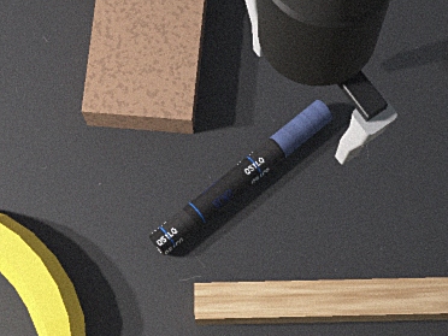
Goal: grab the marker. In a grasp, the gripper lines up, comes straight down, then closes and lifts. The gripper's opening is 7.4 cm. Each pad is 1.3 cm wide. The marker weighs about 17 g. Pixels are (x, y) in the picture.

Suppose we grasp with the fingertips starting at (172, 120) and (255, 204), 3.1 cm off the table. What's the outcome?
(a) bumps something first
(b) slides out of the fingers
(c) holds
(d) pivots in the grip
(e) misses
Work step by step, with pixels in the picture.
Way in: clear.
Between the pads: nothing. They close 1.5 cm short of it.
Answer: e
